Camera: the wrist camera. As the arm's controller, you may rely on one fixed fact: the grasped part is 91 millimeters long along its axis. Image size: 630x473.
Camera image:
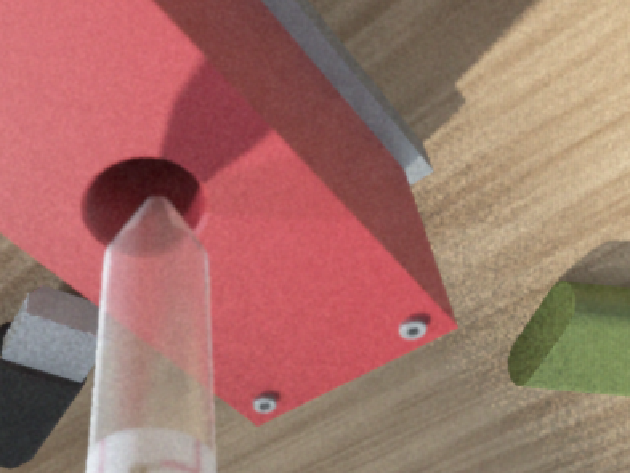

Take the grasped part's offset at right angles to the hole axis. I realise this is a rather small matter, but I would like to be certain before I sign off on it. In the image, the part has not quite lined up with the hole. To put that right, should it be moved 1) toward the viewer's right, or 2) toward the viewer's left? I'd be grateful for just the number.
2
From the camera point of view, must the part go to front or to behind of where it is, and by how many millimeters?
To behind, 0.7 mm
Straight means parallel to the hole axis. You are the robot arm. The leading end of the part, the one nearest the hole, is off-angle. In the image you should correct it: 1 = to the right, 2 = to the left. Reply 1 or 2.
2
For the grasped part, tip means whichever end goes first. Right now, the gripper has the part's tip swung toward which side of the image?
Right
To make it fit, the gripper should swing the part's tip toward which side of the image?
Left
